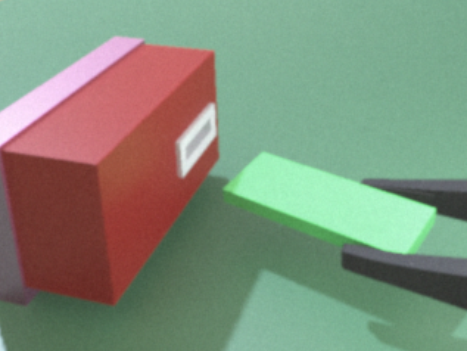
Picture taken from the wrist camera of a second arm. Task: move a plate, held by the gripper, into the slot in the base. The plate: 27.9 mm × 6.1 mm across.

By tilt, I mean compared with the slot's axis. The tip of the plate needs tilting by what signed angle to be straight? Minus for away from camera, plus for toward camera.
+15°
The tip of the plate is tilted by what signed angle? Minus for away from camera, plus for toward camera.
-15°
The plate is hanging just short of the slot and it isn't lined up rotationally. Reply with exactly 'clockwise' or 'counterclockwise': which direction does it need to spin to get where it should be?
clockwise
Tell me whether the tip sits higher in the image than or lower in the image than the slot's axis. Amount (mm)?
Lower, 12 mm
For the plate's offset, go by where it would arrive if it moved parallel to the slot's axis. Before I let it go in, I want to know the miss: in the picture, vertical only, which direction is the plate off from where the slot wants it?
Down
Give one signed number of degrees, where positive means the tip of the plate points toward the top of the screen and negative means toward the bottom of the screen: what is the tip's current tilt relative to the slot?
9
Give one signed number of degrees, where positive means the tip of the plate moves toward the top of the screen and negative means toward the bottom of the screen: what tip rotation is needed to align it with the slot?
-9
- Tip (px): (243, 176)
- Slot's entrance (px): (199, 138)
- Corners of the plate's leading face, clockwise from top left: (222, 188), (262, 152), (263, 164), (223, 201)
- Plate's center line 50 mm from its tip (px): (356, 216)
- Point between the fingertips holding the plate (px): (351, 220)
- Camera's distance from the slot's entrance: 27.6 cm
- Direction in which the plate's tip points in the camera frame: [-0.83, -0.21, 0.52]
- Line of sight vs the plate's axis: 60 degrees
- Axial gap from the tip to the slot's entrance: 21 mm
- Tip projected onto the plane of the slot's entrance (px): (195, 168)
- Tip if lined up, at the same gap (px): (248, 145)
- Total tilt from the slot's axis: 17 degrees
